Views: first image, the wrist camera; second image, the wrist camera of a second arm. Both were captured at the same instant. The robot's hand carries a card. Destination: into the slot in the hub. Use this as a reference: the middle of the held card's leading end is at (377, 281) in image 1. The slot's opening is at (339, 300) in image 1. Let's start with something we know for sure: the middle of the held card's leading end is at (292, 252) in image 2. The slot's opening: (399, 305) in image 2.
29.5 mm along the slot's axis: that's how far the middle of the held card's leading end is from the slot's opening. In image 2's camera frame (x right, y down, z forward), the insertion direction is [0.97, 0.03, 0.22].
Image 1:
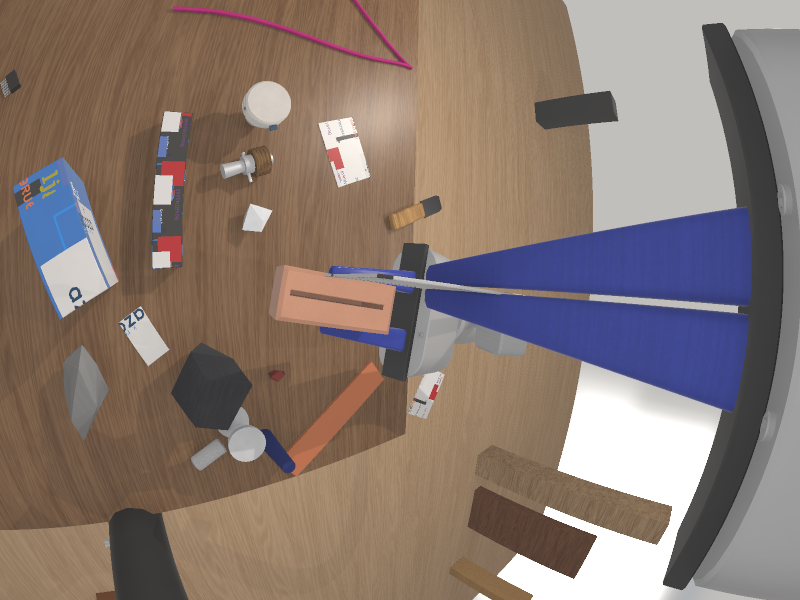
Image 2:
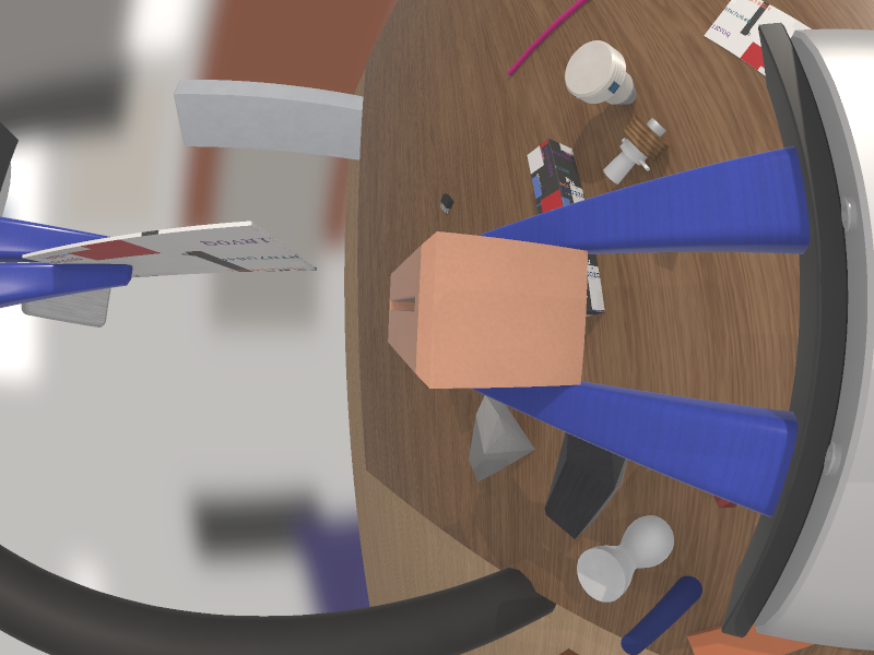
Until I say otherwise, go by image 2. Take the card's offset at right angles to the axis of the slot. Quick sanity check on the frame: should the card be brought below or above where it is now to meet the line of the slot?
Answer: Below
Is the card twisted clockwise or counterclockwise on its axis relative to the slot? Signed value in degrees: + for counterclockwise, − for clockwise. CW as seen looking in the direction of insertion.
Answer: 3
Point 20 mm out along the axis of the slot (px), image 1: (351, 303)
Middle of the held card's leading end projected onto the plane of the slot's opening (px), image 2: (404, 257)
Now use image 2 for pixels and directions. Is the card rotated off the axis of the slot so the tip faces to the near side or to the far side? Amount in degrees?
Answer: 7° to the near side
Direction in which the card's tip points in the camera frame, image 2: [1.00, 0.01, 0.09]
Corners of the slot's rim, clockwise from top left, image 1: (291, 289), (383, 305), (382, 310), (290, 295)
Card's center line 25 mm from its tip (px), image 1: (395, 283)
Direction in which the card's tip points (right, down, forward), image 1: [-0.36, -0.07, 0.93]
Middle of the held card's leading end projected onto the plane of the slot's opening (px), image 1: (356, 281)
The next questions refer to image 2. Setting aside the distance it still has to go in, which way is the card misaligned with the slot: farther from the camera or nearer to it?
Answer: Nearer
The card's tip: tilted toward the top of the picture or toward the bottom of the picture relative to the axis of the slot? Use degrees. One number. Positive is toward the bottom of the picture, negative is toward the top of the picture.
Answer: -2
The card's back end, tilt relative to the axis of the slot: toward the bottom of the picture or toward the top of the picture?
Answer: Down
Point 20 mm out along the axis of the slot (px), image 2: (328, 302)
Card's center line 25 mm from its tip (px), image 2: (211, 255)
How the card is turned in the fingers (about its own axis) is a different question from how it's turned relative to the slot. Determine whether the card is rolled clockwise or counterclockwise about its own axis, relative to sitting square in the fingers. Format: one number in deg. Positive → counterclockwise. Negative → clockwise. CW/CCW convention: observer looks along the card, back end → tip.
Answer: -4
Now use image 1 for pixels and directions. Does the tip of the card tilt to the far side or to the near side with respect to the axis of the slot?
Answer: Far side
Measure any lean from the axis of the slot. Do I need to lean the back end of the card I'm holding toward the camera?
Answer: No.
